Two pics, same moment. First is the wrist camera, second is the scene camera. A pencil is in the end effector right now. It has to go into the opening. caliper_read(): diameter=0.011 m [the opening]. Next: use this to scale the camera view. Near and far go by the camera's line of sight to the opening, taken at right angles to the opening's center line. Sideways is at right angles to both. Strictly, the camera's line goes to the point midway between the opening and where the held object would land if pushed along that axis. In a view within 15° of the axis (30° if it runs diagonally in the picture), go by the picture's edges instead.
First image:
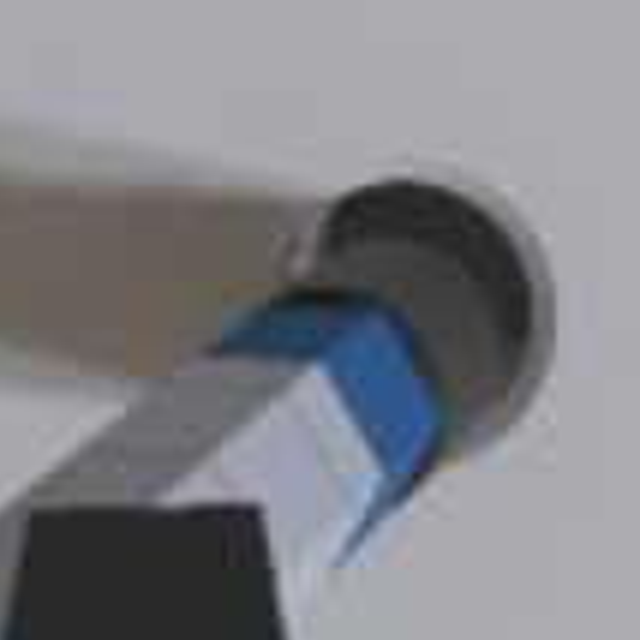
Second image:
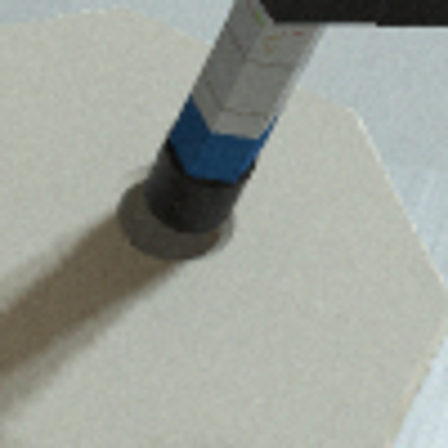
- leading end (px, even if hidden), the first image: (394, 346)
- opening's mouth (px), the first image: (400, 315)
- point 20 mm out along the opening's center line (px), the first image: (357, 378)
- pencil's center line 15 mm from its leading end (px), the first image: (299, 433)
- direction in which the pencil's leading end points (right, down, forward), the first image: [0.20, -0.03, 0.98]
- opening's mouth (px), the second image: (172, 212)
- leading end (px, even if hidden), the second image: (186, 198)
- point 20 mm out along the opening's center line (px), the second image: (220, 88)
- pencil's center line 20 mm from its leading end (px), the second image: (235, 104)
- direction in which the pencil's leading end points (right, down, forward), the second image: [-0.01, 0.41, 0.91]
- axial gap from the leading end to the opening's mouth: 3.1 mm
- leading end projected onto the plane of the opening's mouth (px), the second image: (179, 217)
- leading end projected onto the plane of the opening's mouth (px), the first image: (400, 336)
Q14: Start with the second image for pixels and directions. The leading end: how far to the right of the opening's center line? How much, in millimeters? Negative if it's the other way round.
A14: 0.9
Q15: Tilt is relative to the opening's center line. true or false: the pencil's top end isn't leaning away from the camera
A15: true
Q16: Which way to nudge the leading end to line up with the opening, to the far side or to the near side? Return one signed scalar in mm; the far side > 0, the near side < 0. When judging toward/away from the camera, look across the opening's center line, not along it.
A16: 0.2
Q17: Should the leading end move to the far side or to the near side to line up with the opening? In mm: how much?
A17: 0.2 mm to the far side
